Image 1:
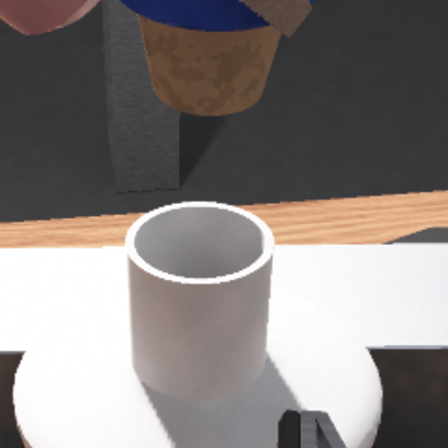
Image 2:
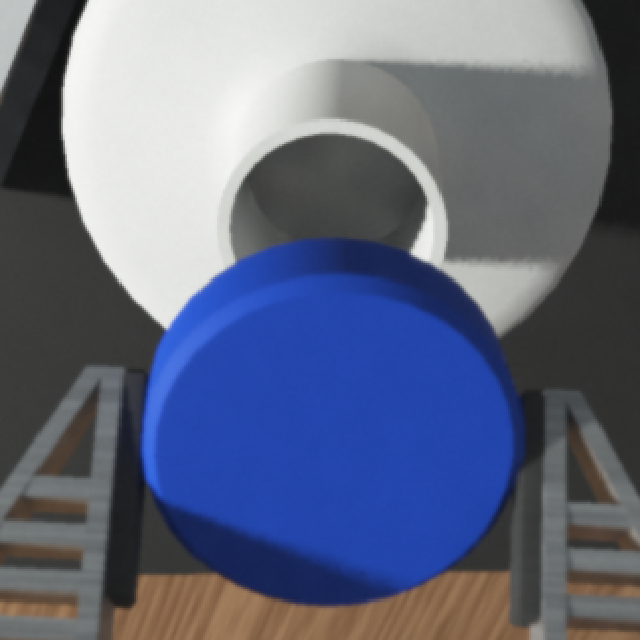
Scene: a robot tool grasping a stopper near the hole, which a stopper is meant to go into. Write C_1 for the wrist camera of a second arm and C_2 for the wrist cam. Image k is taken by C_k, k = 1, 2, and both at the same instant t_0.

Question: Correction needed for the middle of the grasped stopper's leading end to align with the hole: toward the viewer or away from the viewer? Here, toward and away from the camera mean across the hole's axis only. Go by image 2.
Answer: away
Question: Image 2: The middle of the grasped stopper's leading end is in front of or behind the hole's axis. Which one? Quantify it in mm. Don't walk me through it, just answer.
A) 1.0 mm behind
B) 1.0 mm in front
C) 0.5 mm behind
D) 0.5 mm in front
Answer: B
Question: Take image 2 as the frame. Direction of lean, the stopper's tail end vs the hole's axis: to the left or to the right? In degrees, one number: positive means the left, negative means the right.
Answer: -4
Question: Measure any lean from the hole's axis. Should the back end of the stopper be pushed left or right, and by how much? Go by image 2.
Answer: Left, 4°
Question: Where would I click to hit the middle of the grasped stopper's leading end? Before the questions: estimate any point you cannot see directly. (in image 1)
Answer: [207, 87]
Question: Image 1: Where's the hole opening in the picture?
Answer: [199, 240]
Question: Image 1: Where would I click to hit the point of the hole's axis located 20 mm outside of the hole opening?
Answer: [201, 130]
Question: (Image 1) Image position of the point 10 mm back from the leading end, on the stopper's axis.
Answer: [211, 22]
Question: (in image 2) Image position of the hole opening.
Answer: [331, 233]
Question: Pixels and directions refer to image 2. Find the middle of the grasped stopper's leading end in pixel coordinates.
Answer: [322, 325]
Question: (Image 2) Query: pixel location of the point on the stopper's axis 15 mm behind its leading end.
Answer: [329, 399]
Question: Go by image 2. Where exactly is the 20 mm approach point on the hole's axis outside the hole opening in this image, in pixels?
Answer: [326, 306]
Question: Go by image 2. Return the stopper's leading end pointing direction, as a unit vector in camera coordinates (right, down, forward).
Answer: [-0.07, -0.52, 0.85]
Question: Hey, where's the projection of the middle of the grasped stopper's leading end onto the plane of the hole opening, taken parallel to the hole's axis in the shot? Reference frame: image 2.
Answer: [330, 224]
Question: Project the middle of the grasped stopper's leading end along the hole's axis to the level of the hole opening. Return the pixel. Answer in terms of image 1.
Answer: [204, 238]
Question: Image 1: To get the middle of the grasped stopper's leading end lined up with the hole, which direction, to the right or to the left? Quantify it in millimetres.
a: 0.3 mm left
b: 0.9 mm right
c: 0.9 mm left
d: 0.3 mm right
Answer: c
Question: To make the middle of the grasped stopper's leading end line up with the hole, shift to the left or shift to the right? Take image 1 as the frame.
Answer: left
